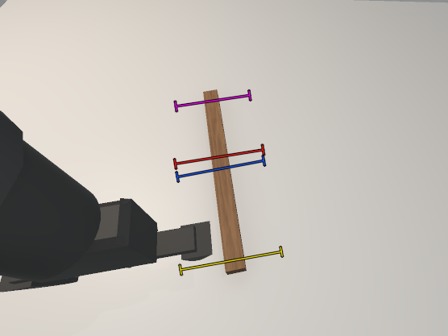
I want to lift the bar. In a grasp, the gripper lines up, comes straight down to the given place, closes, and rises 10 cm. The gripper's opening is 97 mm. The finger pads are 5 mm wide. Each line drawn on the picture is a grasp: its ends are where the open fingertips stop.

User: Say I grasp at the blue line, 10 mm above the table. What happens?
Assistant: It's held firmly, and lifts cleanly.
